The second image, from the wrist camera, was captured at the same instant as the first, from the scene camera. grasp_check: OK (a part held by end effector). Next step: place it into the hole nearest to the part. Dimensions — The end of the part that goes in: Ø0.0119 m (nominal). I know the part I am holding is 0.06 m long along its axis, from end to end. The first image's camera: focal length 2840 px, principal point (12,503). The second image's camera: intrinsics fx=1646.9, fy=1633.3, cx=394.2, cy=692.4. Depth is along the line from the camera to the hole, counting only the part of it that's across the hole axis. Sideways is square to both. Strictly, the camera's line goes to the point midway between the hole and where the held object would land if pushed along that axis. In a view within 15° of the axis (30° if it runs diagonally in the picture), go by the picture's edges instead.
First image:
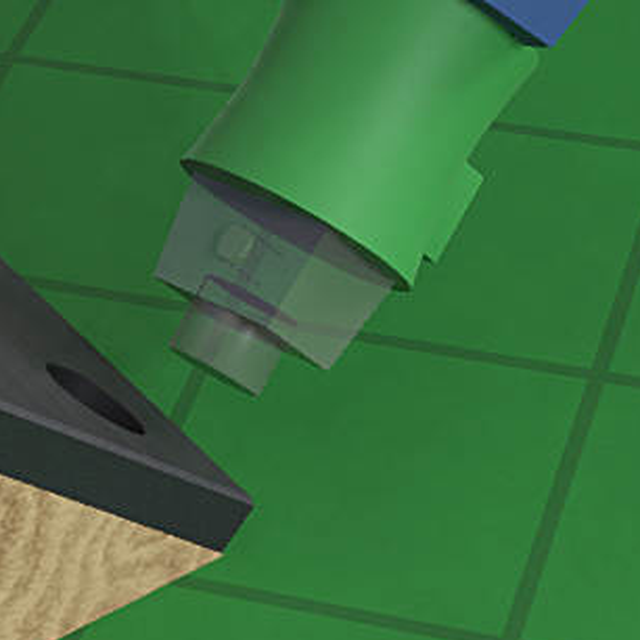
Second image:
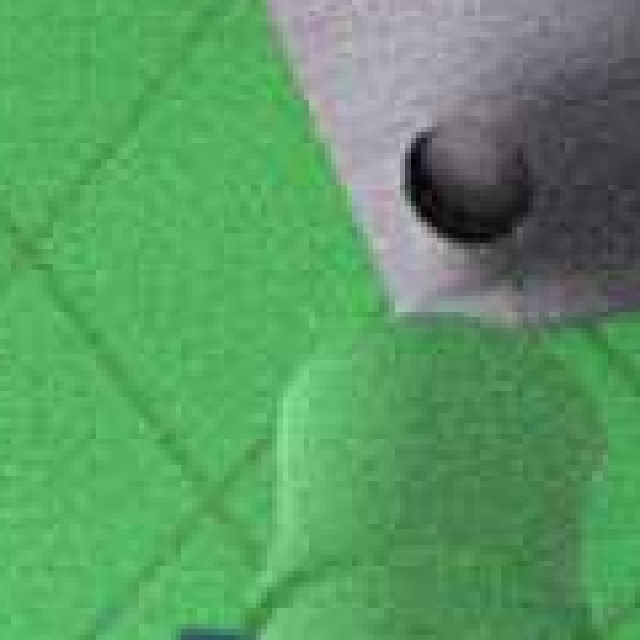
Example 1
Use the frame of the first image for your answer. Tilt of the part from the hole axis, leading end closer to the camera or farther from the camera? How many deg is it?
14° closer
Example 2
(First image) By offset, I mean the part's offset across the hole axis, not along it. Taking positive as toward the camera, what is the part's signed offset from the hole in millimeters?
-6 mm
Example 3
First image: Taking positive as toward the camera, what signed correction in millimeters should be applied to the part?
+6 mm
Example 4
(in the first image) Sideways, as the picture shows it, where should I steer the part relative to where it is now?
Further left
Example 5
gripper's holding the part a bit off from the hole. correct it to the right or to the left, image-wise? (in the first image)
to the left
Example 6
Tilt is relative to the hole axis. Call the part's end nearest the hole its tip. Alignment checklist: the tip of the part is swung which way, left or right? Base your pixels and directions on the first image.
right
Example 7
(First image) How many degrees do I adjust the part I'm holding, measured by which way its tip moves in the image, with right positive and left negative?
-5°
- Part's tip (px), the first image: (212,371)
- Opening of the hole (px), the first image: (96,398)
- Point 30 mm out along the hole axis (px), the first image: (246,177)
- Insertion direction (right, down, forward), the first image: [-0.54, 0.80, 0.24]
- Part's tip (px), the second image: (449,327)
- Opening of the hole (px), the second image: (468,186)
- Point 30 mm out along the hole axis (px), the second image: (364,347)
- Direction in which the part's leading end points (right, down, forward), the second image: [0.07, -0.74, 0.67]
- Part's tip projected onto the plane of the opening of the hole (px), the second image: (475,282)
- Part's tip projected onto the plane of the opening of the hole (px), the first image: (168,435)
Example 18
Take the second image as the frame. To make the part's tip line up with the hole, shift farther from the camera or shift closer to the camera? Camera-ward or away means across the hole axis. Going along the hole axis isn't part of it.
Closer
